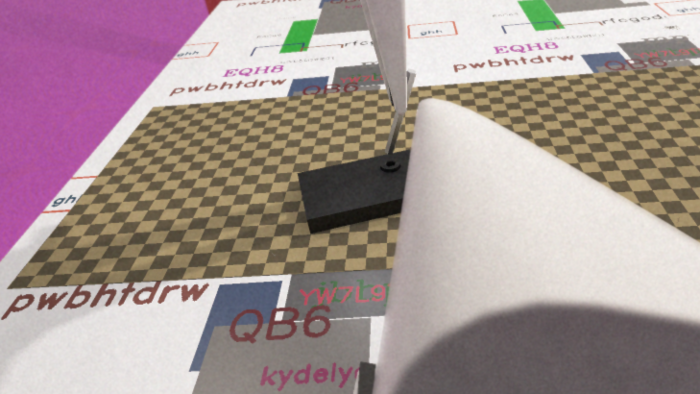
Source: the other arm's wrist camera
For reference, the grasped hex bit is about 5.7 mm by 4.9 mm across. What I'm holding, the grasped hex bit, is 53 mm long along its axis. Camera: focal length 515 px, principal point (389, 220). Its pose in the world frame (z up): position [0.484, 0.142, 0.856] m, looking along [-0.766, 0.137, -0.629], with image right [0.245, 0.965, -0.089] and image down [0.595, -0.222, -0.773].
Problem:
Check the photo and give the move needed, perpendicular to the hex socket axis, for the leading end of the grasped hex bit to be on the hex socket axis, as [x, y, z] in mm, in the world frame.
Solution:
[0.2, 0.0, 0.0]

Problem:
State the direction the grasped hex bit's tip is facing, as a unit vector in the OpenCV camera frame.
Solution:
[-0.23, 0.73, 0.64]

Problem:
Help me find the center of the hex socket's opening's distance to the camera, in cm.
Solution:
31.3 cm

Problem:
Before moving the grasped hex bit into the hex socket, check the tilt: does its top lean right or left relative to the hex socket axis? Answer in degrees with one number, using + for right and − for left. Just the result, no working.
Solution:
18.4

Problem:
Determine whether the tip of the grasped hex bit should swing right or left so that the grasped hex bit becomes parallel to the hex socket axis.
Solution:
right

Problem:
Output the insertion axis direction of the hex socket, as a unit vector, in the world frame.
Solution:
[0.00, 0.00, -1.00]

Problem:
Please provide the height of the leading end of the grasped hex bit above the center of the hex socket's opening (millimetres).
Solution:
7.7 mm

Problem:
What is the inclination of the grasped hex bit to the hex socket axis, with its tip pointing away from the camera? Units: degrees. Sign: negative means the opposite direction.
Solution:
3.4

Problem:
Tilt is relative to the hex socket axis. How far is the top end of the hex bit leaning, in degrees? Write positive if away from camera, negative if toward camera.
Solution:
-3.4°

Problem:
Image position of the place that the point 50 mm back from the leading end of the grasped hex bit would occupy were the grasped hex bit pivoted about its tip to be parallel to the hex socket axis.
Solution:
(380, 72)

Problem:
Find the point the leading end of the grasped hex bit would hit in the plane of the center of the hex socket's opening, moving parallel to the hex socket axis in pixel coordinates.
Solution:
(390, 163)

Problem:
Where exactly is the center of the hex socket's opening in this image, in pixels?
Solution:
(390, 163)

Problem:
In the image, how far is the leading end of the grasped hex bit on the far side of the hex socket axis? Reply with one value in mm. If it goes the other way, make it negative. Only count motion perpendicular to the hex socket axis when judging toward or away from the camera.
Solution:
0.2

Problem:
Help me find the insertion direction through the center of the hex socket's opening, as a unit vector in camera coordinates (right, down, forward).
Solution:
[0.09, 0.77, 0.63]

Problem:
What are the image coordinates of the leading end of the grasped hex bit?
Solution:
(388, 152)

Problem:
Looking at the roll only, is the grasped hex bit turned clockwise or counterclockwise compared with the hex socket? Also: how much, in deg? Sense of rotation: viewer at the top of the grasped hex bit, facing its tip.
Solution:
Unclear from this view: somewhere between 15.0° clockwise and 31.0° counterclockwise. A closer look or another angle would help.

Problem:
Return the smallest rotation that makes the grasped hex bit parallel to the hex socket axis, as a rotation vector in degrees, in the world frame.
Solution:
[17, -7, 0]

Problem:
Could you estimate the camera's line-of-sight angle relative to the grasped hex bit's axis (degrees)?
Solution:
57.1°

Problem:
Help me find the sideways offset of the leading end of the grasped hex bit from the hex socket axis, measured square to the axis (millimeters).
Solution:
0.2 mm
